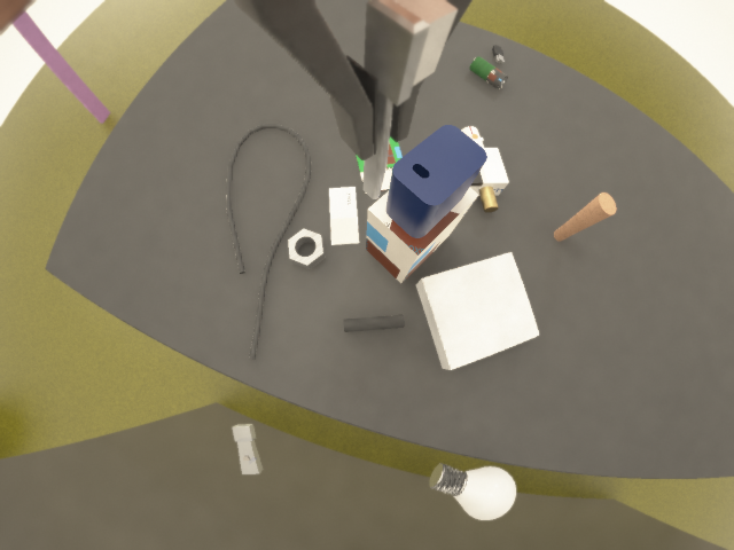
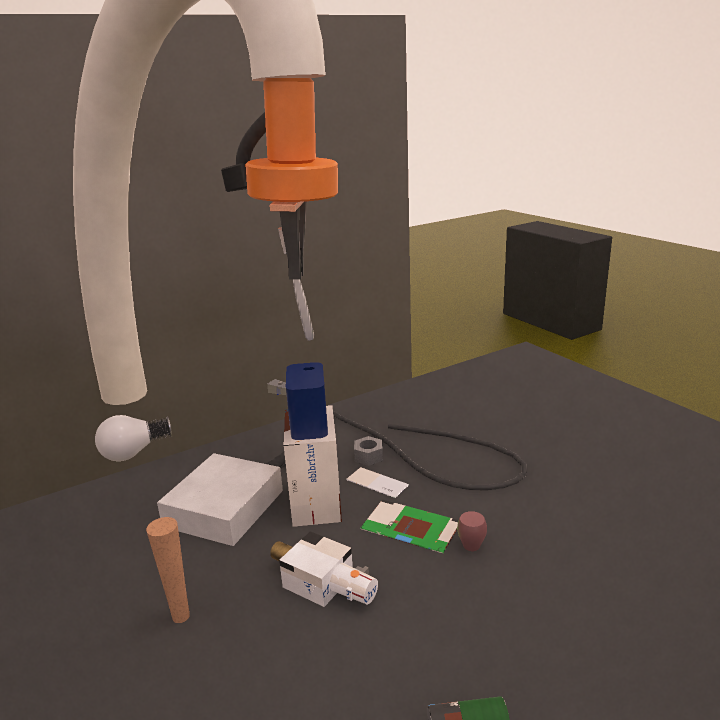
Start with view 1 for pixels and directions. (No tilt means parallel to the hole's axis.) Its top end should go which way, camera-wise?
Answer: Away from the camera.
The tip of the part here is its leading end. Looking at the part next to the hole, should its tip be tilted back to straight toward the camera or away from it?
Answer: Its tip should be tilted back toward the camera.
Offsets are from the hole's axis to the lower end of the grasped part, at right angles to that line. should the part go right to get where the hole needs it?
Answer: yes
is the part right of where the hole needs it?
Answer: no
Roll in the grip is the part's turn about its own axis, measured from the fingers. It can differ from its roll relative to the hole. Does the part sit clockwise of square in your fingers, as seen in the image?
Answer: No
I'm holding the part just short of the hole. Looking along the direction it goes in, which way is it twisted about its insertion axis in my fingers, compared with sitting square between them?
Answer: Counterclockwise
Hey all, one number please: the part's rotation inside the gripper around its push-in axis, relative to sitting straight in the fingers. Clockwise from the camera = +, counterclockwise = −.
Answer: -9°
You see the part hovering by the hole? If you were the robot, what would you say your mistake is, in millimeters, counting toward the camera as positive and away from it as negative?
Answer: +29.4 mm
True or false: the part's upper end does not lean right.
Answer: false
